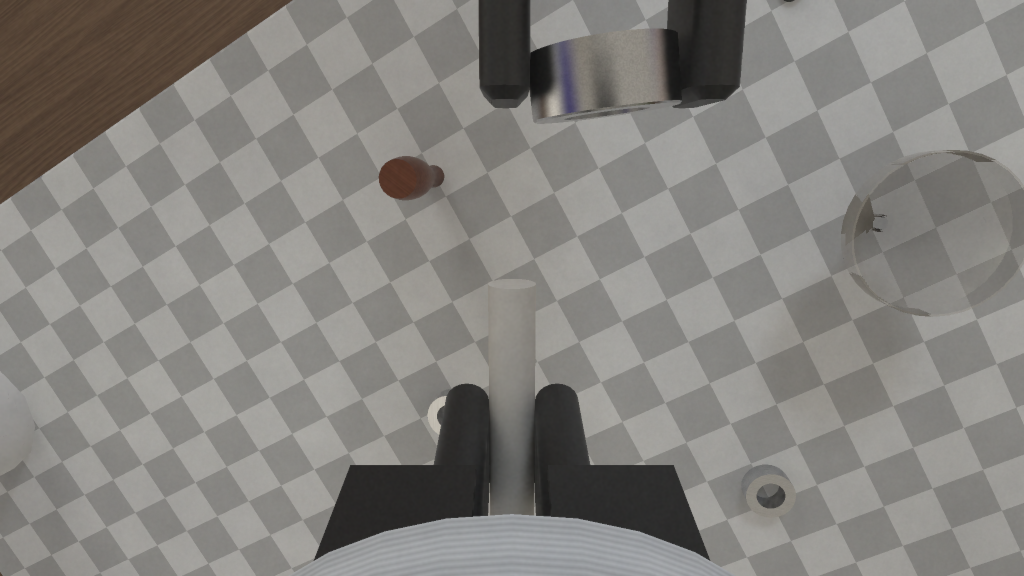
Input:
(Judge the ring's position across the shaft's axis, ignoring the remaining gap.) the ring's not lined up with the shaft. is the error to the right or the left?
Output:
to the right
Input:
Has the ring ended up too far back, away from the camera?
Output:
Yes
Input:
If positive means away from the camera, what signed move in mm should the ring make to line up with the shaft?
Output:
-4.8 mm
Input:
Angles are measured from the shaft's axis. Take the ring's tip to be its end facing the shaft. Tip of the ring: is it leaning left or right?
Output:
Right.
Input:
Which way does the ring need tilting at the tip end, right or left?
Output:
Left
